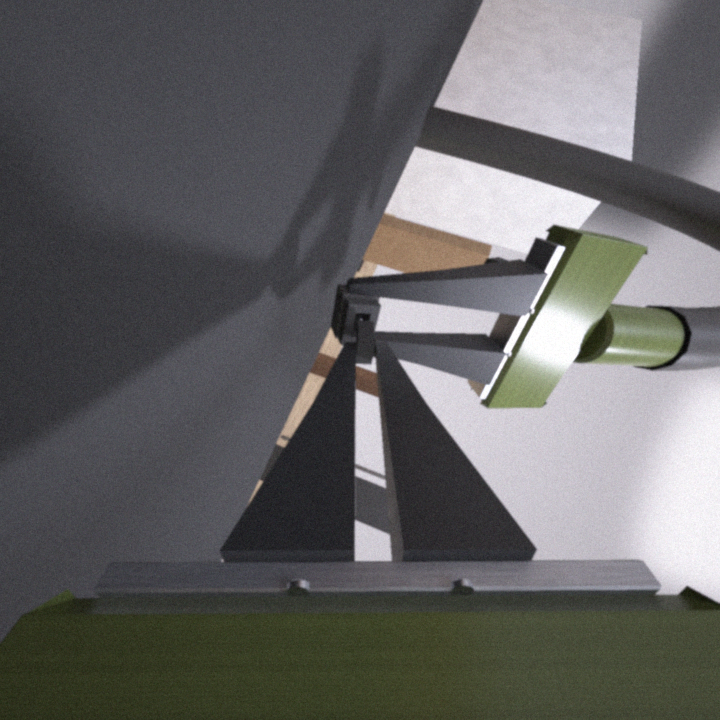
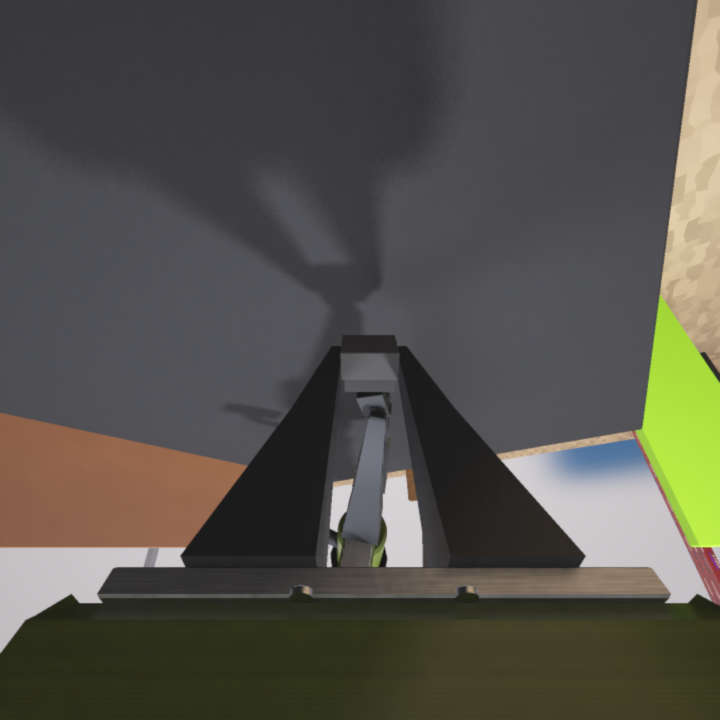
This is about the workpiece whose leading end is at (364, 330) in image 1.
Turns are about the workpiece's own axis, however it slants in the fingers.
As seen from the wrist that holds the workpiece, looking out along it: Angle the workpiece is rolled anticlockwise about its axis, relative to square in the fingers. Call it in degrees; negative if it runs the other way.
-4.7
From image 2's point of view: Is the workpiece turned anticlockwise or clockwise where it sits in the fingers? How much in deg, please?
anticlockwise, 4.7°
